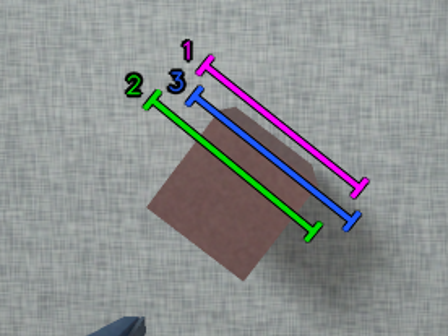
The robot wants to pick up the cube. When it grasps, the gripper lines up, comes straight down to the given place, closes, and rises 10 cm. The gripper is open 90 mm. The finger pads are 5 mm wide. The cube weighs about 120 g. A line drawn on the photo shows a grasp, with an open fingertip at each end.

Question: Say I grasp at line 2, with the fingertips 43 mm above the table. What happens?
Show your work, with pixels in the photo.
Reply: Open fingertips: (152, 99) and (313, 231)
Way in: clear.
The fingers overlap it by 8 mm from their tips.
Width at the pads: 50 mm
Once gripped, the pads press on it head-on.
Weight: about 120 g
Center of mass: (239, 183), 8 mm horizontally from the middle of where it's gripped
The pads can hold that.
Answer: It's held firmly, and lifts cleanly.
